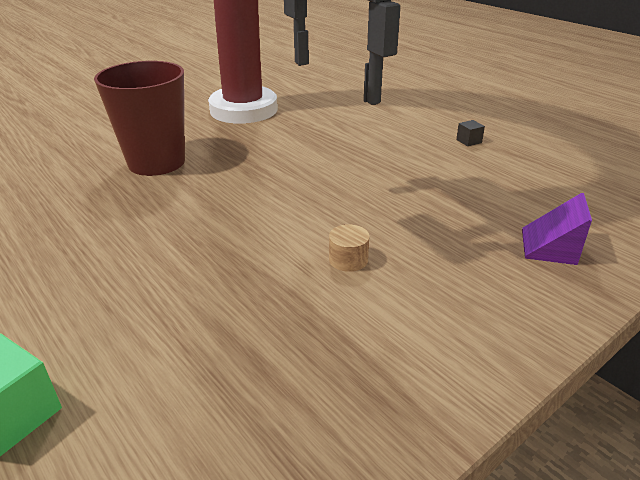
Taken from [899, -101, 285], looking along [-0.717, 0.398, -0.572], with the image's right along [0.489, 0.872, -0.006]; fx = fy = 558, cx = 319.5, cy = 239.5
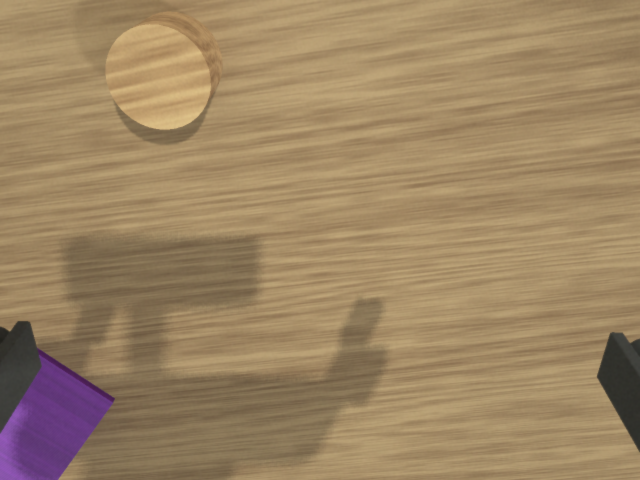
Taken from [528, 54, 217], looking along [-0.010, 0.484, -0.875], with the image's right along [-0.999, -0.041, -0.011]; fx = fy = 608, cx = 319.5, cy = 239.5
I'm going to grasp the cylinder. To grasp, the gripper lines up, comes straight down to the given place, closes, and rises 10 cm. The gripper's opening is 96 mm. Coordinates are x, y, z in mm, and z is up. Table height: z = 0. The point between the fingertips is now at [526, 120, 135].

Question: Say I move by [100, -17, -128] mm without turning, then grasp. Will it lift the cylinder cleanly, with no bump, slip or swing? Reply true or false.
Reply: false
